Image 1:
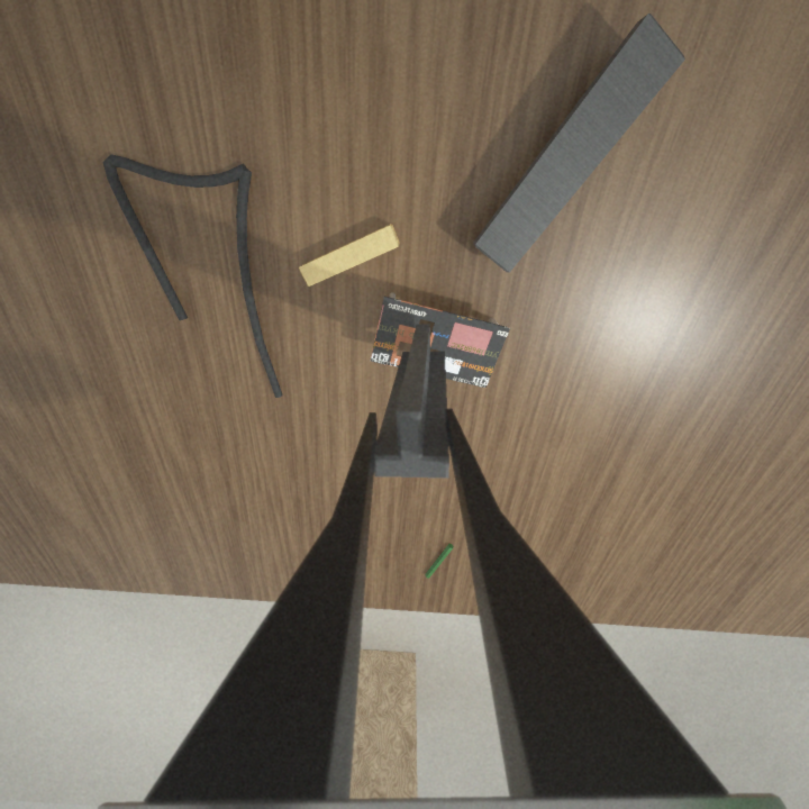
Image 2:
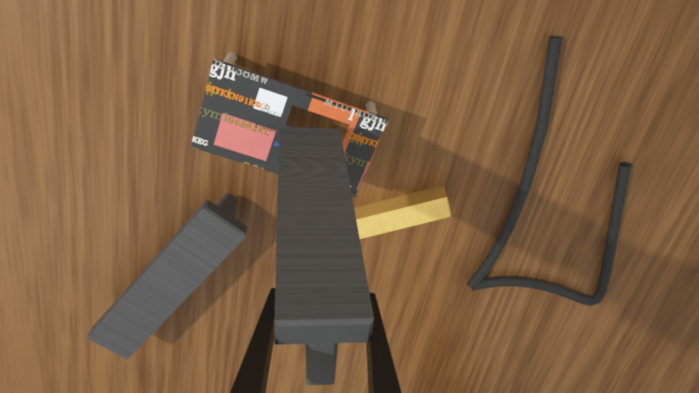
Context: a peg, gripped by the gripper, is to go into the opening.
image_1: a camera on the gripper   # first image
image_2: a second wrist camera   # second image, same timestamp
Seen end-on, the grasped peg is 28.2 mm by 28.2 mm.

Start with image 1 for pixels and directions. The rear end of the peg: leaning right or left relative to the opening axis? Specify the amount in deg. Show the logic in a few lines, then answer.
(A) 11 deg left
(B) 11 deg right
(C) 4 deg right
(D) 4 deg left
Tip at (423,344)
50 mm back along its center line: (419,372)
If it were straight, that would be at (426,377)
The difference has a component of 6.0 px left
At about 1.85 px/mm, that's 6.0 / 1.85 = 3.2 mm
Its rear end leans asin(3.2 / 50) = 4° that way, so its tip points right
Answer: D

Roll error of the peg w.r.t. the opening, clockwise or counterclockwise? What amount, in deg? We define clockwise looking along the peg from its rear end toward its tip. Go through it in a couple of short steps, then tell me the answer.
Across its tip, its midline runs from (404,345) to (443,344)
Matched to the opening, that would run from (404,339) to (442,349)
So it's rolled about 17° counterclockwise
Answer: 17 deg counterclockwise

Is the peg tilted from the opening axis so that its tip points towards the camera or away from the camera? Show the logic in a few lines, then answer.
Tip at (423,344)
50 mm back along its center line: (419,372)
If it were straight, that would be at (426,377)
The difference has a component of 5.5 px towards the camera
At about 1.67 px/mm, that's 5.5 / 1.67 = 3.3 mm
Its rear end leans asin(3.3 / 50) = 4° that way, so its tip points away from the camera
Answer: Away

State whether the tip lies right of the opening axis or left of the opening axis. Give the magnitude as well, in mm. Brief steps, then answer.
Tip at (423,344), opening at (421,341)
Gap along the axis ≈ 11.0 mm
Pushed straight in, it lands at (423,339)
Its miss has a component of 1.5 px right
Scale that way ≈ 1.45 px/mm
Offset = 1.5 / 1.45 = 1.0 mm
Answer: 1.0 mm right

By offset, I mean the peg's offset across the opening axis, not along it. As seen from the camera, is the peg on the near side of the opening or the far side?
near

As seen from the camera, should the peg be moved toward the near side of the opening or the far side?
far
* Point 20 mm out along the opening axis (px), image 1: (422,352)
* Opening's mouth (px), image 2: (311,141)
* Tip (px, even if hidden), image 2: (308,153)
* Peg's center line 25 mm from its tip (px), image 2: (310,180)
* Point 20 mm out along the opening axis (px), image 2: (310,158)
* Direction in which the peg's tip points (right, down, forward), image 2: [-0.10, -0.54, 0.83]
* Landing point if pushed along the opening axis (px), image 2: (309,144)
